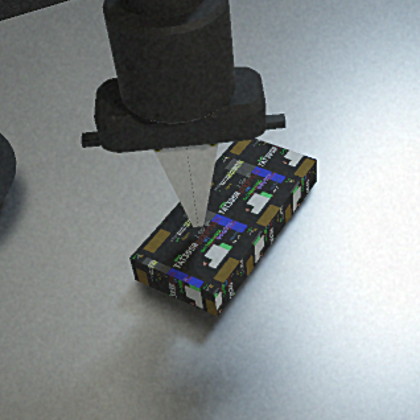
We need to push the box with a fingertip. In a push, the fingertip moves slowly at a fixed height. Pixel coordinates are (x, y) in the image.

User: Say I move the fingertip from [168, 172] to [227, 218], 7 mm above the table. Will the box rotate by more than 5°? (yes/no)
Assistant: no
